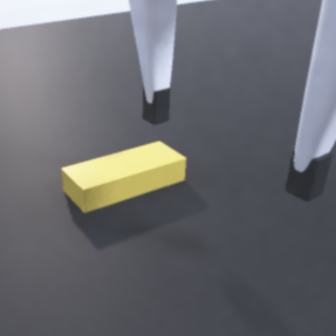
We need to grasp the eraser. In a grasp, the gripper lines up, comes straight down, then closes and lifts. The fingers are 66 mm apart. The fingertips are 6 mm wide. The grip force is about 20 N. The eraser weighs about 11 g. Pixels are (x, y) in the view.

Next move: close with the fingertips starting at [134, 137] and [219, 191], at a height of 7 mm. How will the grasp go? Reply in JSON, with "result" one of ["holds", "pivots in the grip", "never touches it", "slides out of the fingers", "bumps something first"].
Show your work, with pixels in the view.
Way in: clear.
The fingers overlap it by 5 mm from their tips.
Width at the pads: 21 mm
Once gripped, the pads press on it head-on.
Weight: about 11 g
Center of mass: [124, 174], 25 mm horizontally from the middle of where it's gripped
The pads can hold that.
Answer: {"result": "holds"}
